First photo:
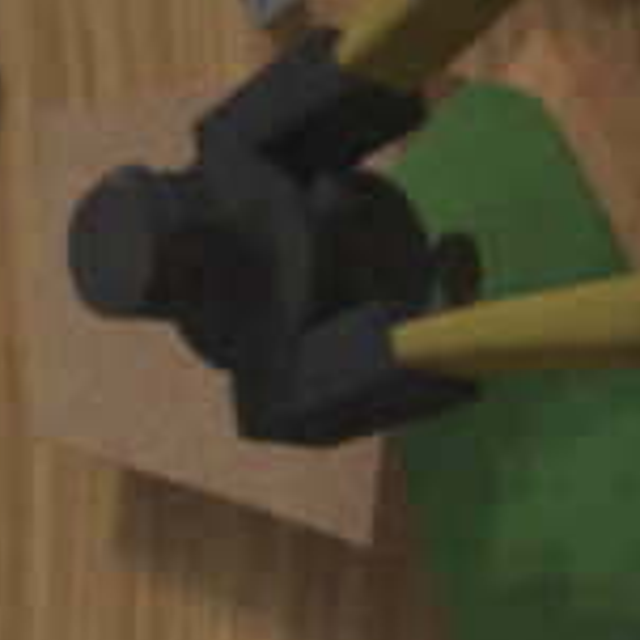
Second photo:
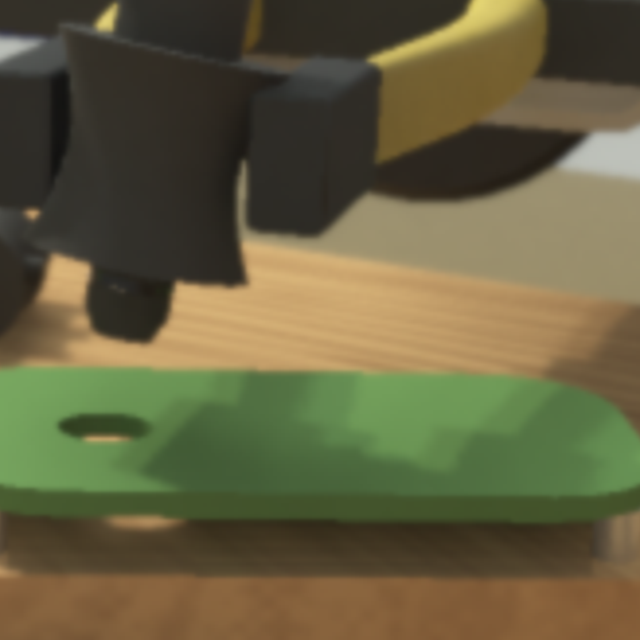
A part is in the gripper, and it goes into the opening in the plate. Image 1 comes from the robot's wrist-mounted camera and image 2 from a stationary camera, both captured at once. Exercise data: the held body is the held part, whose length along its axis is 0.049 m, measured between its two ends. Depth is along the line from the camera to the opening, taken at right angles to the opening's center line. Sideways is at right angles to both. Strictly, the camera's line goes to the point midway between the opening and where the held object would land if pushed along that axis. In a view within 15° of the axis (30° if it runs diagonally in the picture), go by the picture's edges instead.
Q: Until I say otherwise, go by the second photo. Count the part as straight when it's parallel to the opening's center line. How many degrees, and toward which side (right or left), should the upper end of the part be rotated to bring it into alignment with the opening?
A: 10° to the left

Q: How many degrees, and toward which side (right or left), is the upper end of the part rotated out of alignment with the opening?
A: 10° to the right

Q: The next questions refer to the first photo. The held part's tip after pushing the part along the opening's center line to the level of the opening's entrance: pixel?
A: (453, 288)

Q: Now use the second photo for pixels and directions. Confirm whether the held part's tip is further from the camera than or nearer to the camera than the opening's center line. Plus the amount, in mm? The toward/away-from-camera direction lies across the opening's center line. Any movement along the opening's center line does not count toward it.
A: nearer, 1.2 mm

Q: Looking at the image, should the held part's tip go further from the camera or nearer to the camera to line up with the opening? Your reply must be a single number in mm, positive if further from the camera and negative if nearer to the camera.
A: 1.2

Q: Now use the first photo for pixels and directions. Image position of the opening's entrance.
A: (454, 272)

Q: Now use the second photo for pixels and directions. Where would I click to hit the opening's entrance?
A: (105, 426)

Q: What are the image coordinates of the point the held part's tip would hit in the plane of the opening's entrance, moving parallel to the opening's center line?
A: (119, 430)

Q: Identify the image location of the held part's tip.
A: (121, 336)

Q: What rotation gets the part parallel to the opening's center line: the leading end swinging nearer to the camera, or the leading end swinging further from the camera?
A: further

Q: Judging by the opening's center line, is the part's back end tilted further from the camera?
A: yes

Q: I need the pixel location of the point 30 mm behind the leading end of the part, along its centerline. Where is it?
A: (175, 52)

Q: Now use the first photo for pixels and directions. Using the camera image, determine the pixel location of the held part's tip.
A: (395, 275)

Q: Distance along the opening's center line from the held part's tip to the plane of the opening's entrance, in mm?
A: 10.4 mm

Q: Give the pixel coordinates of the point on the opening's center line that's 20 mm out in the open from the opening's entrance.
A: (339, 246)

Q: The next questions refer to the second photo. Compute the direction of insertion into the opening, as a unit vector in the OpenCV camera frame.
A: [-0.05, 0.92, 0.39]

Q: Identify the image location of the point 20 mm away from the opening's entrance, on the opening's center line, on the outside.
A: (108, 244)

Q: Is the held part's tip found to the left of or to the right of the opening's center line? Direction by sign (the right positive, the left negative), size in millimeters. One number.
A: 1.5

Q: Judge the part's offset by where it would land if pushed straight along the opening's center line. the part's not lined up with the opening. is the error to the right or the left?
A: to the right
